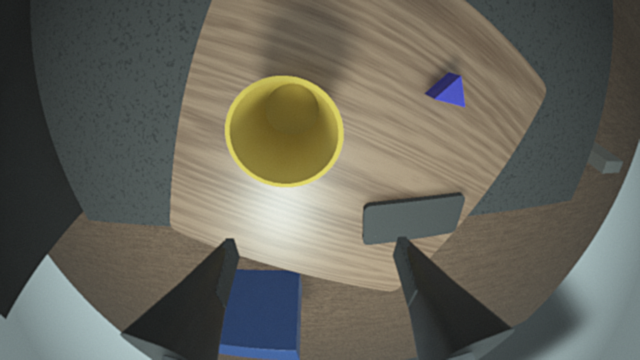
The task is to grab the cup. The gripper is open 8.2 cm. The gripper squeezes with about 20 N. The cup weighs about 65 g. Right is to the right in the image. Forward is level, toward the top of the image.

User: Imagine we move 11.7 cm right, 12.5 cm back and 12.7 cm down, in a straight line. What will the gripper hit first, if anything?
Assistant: Nothing

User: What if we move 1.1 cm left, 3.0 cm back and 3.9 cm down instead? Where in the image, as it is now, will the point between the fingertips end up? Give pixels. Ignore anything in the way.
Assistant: (300, 237)

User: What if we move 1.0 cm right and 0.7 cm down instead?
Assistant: (335, 239)

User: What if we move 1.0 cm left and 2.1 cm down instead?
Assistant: (298, 221)
